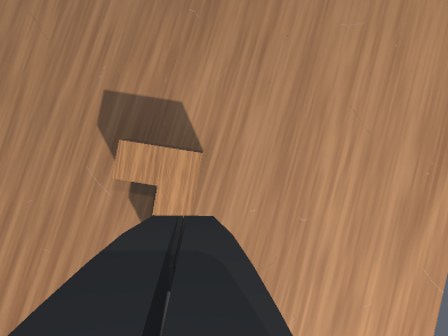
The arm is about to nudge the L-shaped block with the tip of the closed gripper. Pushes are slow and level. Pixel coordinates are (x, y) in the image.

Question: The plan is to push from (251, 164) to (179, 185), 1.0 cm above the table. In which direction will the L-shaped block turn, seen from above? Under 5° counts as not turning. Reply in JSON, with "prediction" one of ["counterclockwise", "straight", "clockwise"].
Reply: {"prediction": "straight"}
